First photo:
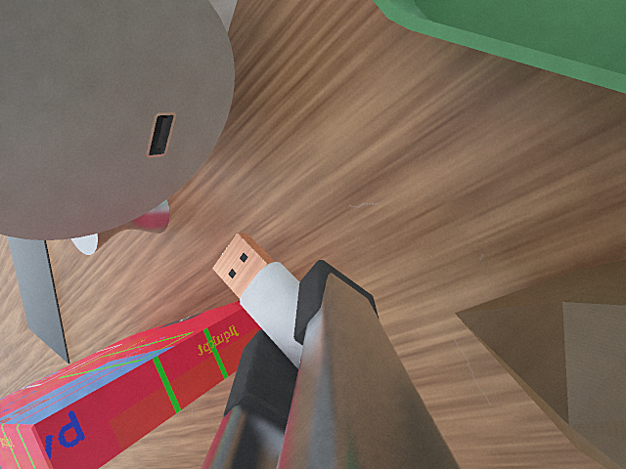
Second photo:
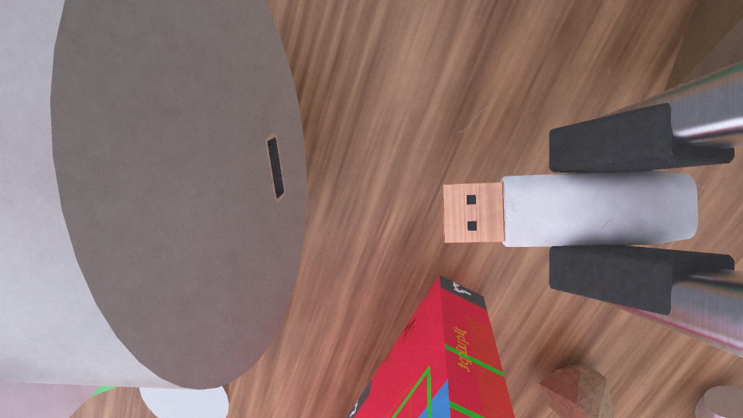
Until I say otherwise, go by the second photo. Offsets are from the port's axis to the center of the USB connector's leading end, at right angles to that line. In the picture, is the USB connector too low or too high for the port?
It's too low in the picture.
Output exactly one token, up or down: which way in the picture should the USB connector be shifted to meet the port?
up
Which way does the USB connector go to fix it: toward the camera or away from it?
Toward the camera, 3 mm.
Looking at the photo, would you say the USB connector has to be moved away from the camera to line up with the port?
No
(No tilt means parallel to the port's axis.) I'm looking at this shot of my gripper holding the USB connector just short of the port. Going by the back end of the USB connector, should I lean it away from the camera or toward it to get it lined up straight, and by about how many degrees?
Away from the camera, 1.9°
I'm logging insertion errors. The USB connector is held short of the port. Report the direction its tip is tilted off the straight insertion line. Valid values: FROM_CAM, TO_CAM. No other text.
FROM_CAM
